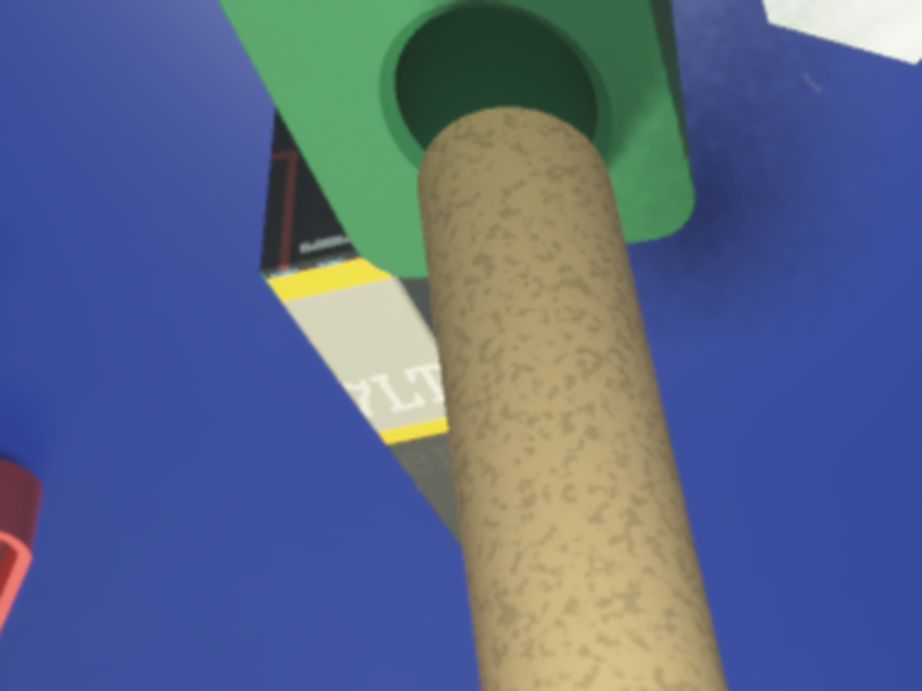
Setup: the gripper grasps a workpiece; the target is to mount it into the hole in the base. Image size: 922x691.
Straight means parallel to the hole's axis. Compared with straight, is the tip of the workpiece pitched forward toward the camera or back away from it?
The tip is pitched back away from the camera.
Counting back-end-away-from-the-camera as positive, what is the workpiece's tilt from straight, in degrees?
-2 degrees
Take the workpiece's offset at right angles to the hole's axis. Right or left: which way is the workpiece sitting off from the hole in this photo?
right
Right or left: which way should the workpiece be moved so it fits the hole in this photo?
left
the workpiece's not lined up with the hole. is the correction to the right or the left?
to the left
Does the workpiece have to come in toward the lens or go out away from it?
in
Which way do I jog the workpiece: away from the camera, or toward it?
toward
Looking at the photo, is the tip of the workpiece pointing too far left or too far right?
It's pointing too far left.
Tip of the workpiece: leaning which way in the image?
Left
